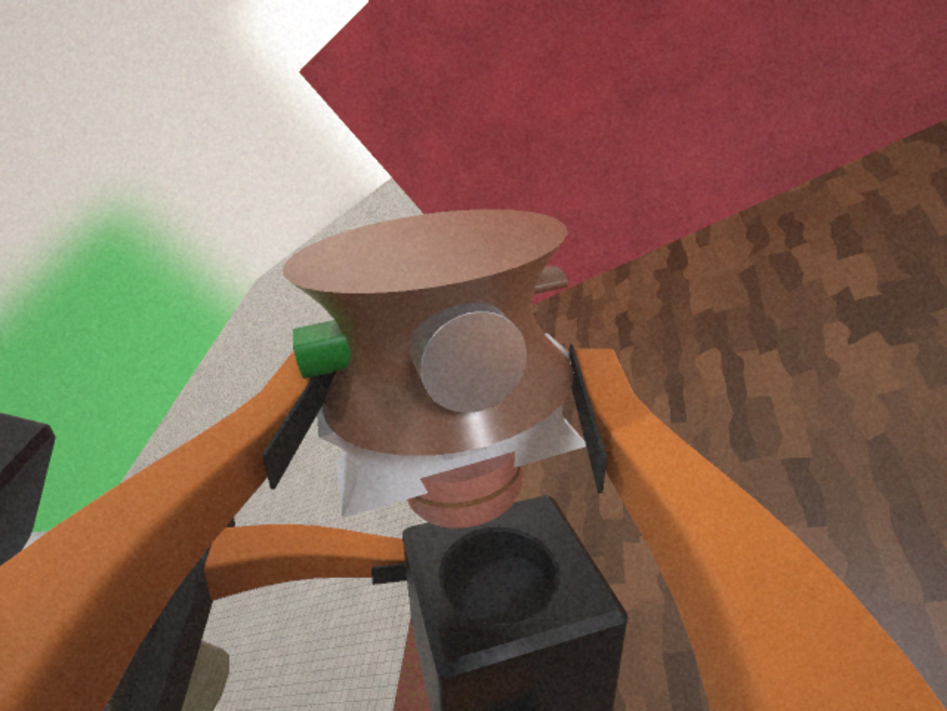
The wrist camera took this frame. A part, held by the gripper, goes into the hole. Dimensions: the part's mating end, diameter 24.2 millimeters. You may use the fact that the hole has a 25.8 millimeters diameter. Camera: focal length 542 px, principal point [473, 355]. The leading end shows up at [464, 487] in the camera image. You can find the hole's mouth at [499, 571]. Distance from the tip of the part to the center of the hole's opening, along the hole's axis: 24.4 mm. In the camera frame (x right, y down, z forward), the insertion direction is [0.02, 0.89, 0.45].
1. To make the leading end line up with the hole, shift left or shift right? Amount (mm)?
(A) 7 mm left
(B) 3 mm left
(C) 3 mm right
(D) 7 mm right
D

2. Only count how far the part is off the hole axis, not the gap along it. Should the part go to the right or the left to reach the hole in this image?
The right

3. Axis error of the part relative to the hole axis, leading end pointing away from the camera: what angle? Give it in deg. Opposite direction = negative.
0

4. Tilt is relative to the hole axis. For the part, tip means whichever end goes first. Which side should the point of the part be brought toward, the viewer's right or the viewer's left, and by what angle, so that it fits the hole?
The viewer's left, 6°

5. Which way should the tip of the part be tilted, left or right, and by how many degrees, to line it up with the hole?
Left, 6 degrees

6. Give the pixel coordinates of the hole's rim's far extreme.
[497, 529]

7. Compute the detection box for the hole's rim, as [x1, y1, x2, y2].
[442, 529, 556, 621]

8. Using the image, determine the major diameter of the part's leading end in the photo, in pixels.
111 px

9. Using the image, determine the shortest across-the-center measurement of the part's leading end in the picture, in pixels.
73 px

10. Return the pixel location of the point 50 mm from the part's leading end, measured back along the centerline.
[426, 250]

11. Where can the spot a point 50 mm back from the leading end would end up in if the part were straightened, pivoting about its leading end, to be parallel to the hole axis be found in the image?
[456, 249]

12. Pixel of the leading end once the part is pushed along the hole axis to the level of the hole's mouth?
[467, 571]
